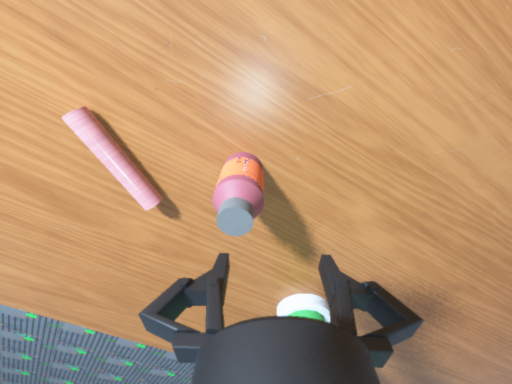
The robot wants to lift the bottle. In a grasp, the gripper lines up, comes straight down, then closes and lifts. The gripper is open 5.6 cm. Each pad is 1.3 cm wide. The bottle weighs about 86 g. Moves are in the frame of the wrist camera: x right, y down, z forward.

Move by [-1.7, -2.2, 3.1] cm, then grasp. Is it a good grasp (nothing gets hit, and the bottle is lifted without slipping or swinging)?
Yes.

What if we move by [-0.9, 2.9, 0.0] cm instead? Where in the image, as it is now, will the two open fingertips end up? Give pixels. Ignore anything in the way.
[215, 307] and [305, 309]

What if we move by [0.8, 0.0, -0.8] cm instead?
[241, 264] and [337, 266]
